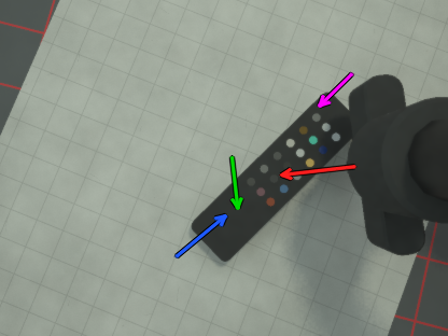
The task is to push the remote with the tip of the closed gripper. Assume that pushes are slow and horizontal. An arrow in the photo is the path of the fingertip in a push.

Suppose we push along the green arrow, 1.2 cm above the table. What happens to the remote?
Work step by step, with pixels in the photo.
The push goes from (232, 157) to (237, 207).
In the photo, it goes mostly down.
The center of mass is at (275, 175).
The push's line passes left of the center of mass.
Pushing down, left of the center of mass, turns it counterclockwise.
Answer: It slides, and turns counterclockwise by about 15° (seen from above).
